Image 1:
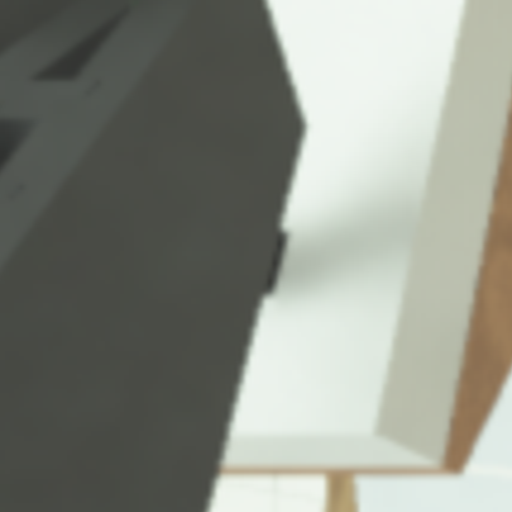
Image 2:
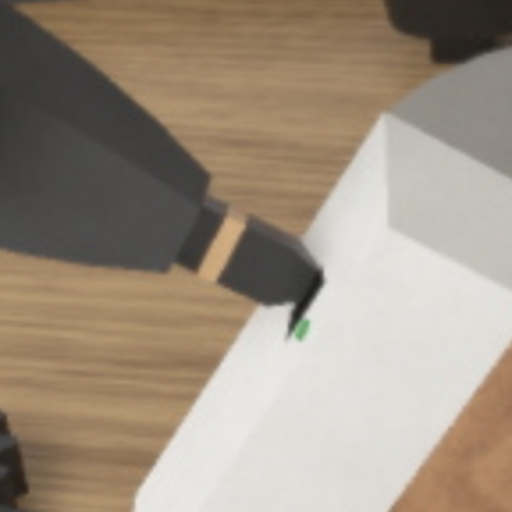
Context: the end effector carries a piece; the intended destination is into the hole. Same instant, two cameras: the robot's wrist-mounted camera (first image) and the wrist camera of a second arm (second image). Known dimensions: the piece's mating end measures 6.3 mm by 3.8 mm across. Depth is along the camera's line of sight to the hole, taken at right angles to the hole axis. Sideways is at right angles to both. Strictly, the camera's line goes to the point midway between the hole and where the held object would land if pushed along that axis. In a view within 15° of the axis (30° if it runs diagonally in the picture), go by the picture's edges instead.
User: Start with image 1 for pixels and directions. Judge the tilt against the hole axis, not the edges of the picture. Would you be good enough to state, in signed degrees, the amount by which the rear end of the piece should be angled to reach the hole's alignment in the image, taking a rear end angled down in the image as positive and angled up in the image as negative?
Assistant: +6°
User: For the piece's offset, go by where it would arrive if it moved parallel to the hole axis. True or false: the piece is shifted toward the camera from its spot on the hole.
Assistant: True
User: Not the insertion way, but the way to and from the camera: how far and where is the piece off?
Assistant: 1.3 mm too close to the camera
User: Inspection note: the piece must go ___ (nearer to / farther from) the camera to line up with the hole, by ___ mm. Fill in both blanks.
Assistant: Farther from, 1.3 mm
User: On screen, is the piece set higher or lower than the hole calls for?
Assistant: lower
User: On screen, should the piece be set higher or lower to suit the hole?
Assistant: higher
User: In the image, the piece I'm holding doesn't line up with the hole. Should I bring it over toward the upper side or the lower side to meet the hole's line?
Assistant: upper
